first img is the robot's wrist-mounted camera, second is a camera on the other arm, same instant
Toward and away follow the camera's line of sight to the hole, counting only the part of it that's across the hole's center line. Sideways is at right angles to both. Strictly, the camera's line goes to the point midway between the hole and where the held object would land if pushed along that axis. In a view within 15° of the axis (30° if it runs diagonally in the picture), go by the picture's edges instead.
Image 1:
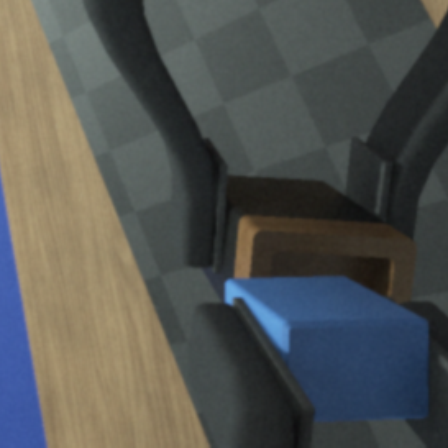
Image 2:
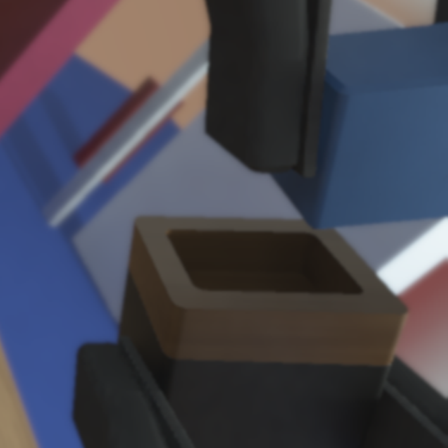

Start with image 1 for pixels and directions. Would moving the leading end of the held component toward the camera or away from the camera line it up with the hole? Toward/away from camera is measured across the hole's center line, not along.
Away
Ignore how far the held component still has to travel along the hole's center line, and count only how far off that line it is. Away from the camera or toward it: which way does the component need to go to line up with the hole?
away
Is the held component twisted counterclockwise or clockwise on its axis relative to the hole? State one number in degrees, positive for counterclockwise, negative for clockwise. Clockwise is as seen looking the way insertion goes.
2.7
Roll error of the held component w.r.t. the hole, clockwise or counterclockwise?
Counterclockwise
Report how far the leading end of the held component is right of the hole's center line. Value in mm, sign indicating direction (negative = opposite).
-9
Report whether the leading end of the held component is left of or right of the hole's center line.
Left
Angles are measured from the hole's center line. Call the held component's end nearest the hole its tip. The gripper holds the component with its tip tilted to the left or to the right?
The tip is tilted to the left.
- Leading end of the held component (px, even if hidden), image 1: (285, 317)
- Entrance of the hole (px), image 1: (329, 292)
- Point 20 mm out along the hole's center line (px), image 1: (381, 346)
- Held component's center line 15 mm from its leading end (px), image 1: (331, 352)
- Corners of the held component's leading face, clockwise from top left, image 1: (227, 281), (342, 279), (343, 353), (228, 357)
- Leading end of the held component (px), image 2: (366, 192)
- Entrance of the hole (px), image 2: (258, 259)
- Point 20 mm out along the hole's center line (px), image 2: (285, 138)
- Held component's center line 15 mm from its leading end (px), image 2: (390, 101)
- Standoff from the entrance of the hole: 12 mm
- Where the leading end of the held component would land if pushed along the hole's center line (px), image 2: (346, 261)
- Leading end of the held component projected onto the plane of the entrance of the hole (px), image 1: (263, 288)
